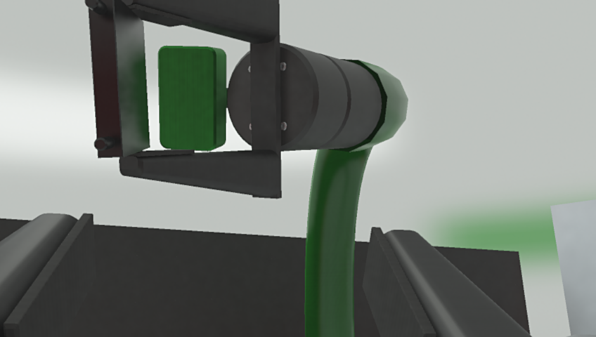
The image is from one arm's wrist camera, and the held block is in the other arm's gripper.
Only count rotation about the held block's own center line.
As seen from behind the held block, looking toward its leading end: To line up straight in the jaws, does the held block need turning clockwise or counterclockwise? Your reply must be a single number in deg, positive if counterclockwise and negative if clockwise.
1
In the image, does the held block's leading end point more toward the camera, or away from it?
toward
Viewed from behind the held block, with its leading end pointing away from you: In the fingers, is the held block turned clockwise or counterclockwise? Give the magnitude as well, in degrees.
clockwise, 1°
